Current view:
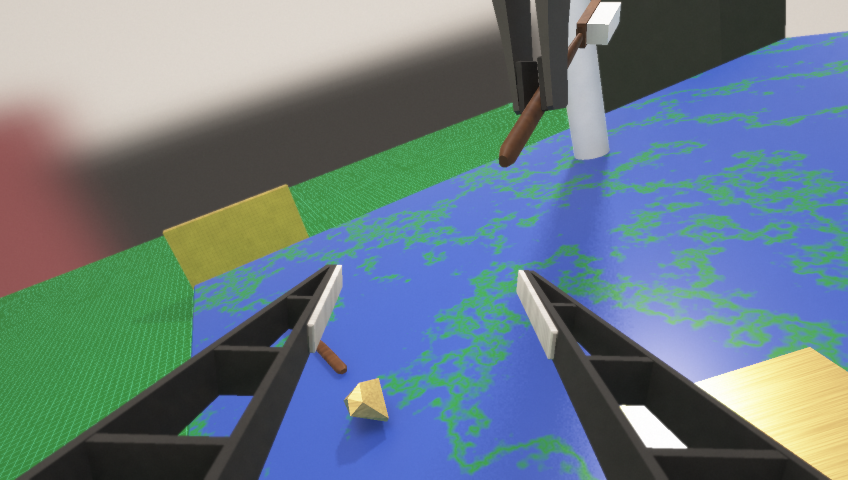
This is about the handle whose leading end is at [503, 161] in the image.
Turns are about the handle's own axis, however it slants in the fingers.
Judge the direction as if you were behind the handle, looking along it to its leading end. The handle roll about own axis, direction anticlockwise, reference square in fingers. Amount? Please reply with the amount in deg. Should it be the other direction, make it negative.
+16

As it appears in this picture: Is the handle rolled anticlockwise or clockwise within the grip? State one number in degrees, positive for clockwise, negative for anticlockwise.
+16

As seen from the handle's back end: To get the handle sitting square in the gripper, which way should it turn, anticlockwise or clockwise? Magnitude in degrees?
Clockwise, 16°

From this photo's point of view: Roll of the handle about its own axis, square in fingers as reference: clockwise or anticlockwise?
Clockwise
